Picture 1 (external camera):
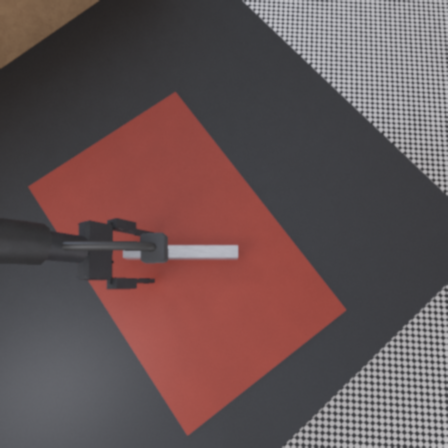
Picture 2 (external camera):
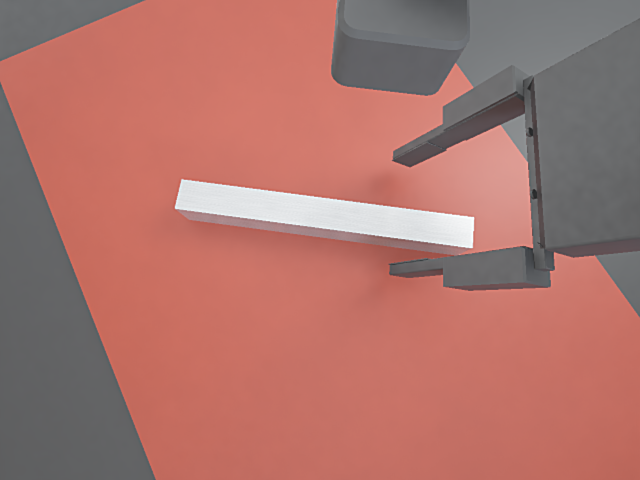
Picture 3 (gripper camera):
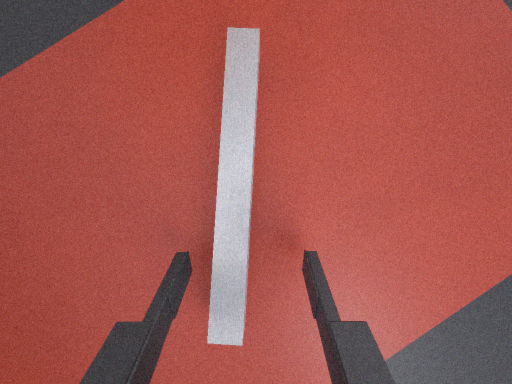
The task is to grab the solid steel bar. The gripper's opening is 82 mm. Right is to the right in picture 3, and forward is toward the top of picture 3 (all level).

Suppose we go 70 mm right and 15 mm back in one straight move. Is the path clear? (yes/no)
no
